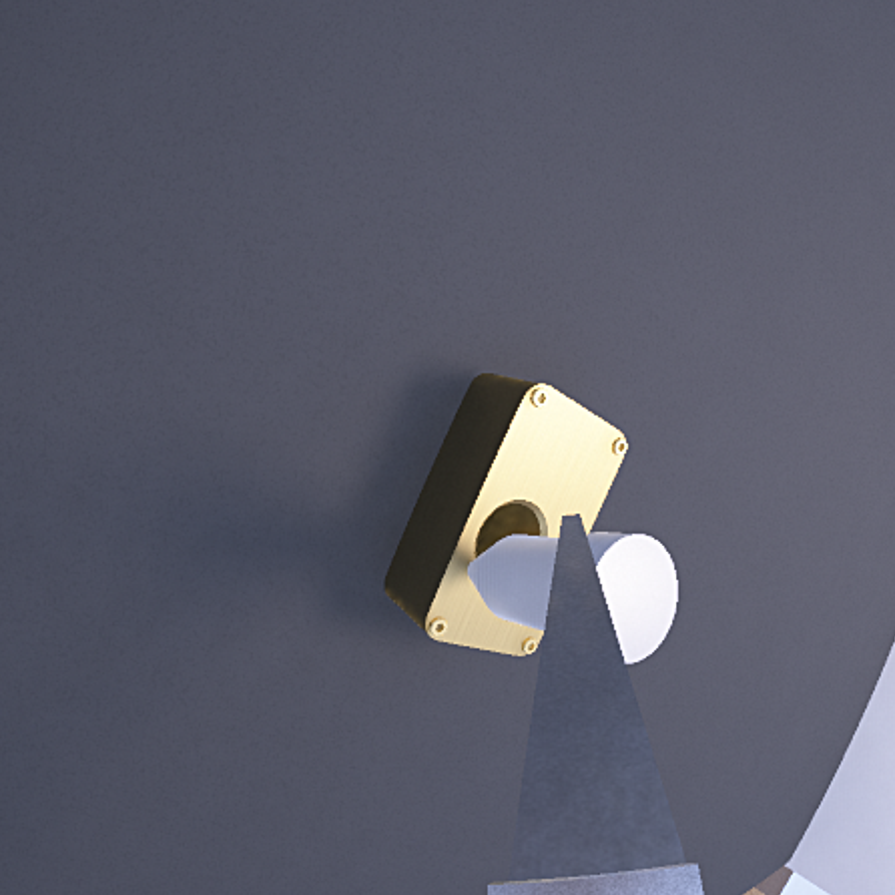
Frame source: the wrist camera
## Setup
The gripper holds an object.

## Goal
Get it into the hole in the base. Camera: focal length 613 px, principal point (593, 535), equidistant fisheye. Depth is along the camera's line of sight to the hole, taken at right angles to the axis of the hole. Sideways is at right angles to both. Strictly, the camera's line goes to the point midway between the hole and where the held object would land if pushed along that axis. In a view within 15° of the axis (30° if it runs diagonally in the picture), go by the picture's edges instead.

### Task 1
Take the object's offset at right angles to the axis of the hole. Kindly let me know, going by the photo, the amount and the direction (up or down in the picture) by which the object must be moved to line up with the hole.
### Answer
Up, 15.2 mm
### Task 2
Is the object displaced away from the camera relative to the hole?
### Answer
No
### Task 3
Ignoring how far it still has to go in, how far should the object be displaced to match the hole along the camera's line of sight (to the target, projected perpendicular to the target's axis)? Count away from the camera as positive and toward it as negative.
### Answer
+9.6 mm
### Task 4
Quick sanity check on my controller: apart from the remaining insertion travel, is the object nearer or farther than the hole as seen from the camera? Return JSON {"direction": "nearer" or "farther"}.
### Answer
{"direction": "nearer"}
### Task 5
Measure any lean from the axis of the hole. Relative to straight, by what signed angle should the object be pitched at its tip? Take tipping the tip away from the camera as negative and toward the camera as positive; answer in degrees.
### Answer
+9°
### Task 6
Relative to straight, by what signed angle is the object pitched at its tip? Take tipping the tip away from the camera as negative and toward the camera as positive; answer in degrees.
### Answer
-9°
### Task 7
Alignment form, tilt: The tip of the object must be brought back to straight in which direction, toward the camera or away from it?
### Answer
The tip must be brought back 9° toward the camera.
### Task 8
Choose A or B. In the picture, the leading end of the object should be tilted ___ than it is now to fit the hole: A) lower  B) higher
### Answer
B
